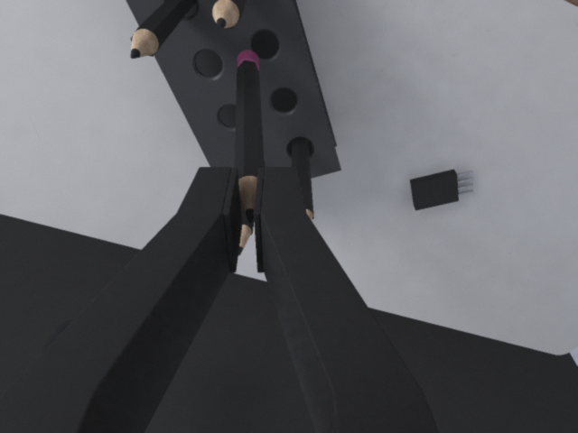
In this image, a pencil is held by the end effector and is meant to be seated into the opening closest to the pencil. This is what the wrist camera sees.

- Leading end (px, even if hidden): x=248, y=59
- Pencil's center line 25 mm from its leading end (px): x=248, y=87
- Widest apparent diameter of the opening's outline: 30 px
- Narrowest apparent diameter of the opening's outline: 28 px
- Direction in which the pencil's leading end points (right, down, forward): [-0.07, -0.71, 0.70]
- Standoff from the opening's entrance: 9.1 mm
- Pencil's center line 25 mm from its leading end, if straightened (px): x=243, y=80
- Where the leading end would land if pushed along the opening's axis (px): x=249, y=53

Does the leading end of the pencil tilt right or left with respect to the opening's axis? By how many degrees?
6° left

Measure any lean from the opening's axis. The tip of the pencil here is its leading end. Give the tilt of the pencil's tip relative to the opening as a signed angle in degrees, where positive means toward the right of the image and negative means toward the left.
-6°

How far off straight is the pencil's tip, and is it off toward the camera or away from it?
6°, toward the camera

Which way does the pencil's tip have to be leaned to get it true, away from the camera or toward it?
Away

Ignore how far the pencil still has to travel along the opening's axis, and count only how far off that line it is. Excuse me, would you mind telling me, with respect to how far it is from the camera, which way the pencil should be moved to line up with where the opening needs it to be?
Nearer the camera

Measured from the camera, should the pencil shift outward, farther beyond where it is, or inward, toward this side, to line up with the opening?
Inward

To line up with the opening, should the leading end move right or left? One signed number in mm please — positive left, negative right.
-6.1

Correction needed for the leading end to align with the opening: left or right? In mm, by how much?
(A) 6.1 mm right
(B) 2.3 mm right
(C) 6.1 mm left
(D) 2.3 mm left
A
